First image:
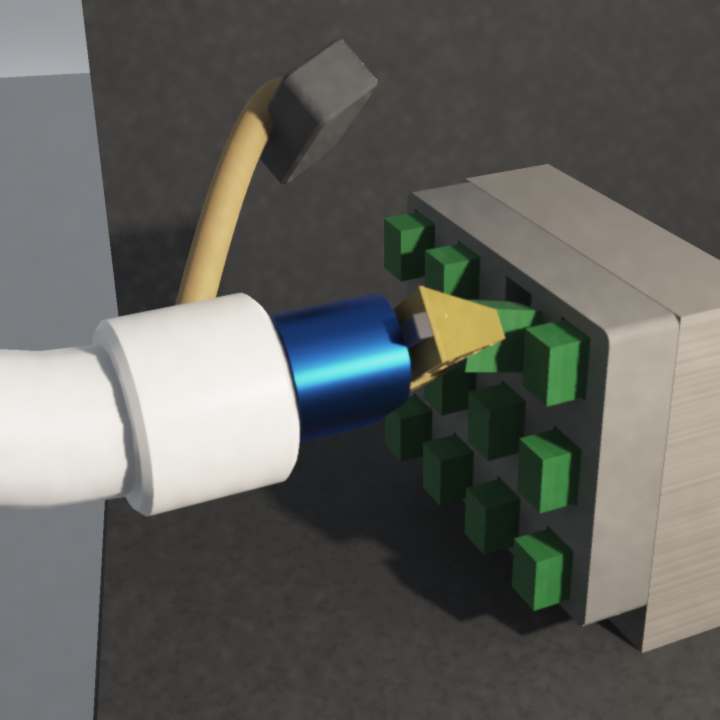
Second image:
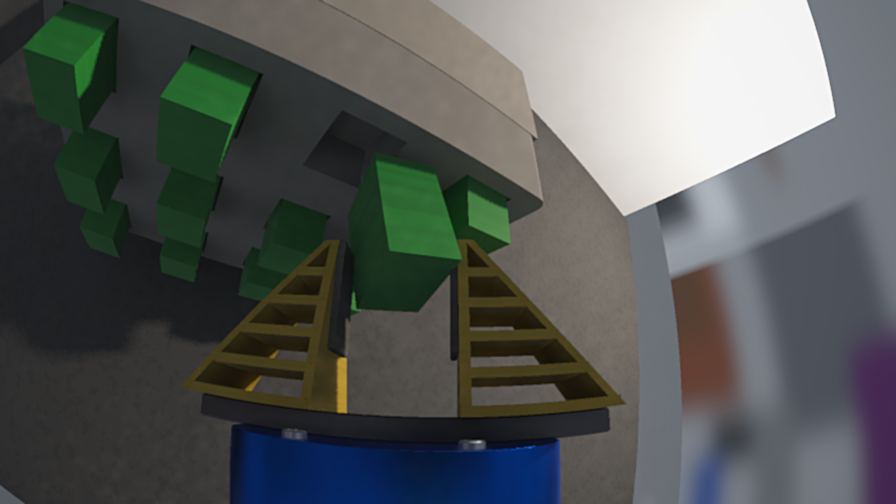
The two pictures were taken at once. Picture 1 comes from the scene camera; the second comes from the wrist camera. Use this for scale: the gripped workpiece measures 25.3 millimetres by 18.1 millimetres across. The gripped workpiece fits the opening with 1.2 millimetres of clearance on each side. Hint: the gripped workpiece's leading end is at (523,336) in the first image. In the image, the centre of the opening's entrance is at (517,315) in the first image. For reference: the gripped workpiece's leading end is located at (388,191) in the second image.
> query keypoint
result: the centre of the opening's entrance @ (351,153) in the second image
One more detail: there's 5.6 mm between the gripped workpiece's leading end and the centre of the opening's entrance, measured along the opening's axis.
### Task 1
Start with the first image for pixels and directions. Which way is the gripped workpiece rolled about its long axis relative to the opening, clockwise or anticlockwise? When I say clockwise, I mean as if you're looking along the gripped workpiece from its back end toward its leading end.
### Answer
anticlockwise
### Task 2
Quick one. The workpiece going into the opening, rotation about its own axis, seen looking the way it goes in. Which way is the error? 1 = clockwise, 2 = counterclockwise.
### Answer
2
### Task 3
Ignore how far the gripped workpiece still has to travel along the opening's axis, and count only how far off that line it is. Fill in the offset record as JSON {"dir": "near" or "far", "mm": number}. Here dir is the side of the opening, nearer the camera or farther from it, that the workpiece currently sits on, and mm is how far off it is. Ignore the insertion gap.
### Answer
{"dir": "near", "mm": 12}
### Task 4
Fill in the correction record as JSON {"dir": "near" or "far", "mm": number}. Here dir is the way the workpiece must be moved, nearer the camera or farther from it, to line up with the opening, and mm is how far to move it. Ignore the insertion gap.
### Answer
{"dir": "far", "mm": 12}
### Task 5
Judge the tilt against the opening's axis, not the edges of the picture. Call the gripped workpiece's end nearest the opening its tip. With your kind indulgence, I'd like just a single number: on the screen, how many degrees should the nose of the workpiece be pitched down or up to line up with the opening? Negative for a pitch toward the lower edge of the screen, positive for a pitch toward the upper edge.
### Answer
+11.5°
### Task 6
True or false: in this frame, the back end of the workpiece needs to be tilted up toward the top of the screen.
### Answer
False
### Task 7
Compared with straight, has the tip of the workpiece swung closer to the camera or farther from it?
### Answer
farther
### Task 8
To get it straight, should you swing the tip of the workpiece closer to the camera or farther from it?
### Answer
closer
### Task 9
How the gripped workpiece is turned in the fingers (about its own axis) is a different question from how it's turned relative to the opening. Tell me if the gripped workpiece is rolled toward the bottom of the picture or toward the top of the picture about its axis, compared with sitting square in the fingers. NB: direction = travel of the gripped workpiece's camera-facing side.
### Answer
down
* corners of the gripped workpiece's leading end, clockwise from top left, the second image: (374,152), (433,166), (400,223), (347,214)
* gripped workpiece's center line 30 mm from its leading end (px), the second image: (403,274)
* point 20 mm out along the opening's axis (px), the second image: (340,212)
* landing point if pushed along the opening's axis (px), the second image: (390,176)
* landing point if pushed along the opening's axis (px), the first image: (535,334)
